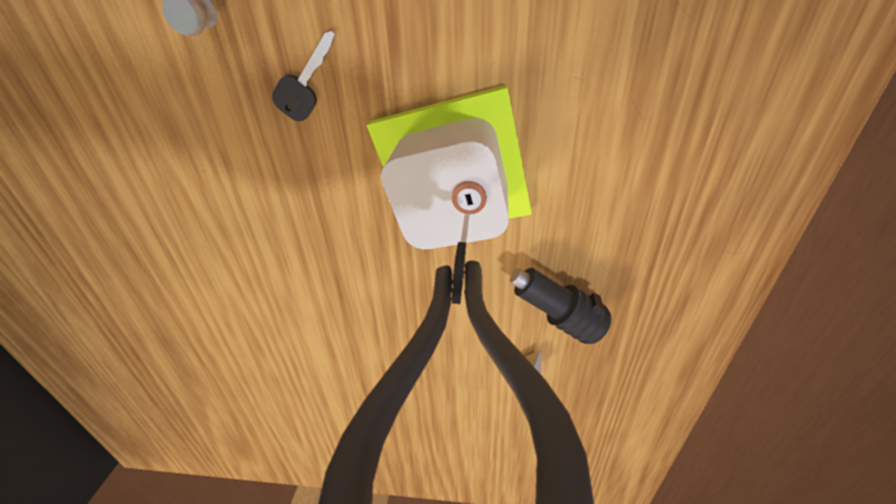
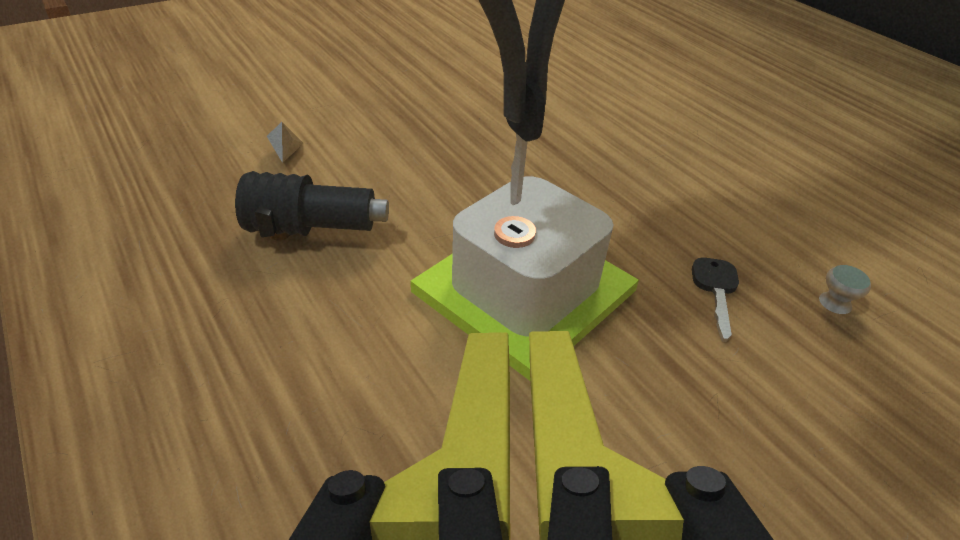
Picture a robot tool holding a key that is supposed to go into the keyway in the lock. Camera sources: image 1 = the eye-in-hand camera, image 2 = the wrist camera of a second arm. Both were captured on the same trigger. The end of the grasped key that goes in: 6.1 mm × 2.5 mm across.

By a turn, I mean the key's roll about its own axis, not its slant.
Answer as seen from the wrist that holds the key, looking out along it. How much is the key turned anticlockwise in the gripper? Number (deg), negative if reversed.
-18.1
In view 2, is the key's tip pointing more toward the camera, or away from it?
Away
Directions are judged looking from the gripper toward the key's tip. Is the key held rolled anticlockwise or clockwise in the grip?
Clockwise
